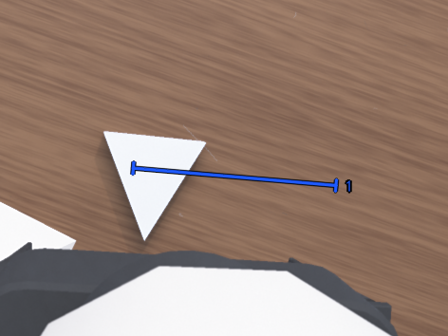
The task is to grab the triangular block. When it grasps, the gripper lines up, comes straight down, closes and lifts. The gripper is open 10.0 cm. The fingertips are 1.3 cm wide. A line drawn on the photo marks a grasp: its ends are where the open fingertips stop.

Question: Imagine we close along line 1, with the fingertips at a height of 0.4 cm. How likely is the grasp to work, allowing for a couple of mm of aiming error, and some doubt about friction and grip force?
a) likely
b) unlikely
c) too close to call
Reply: b
